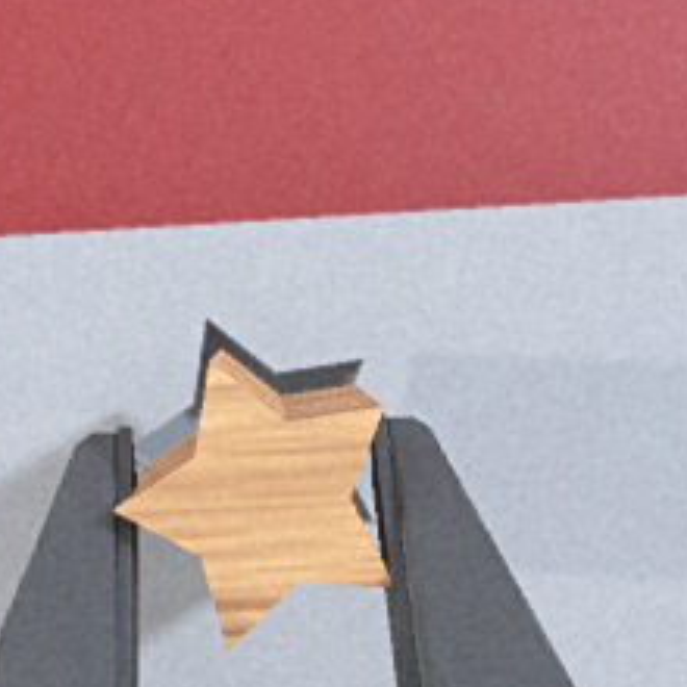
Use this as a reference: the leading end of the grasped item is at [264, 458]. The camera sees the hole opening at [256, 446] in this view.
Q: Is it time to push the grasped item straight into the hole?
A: Yes. It's lined up and straight, so guide it straight in.
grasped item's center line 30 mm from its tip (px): [265, 490]
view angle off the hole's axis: 3.3°
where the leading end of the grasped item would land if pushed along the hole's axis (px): [263, 450]
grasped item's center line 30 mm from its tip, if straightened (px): [268, 489]
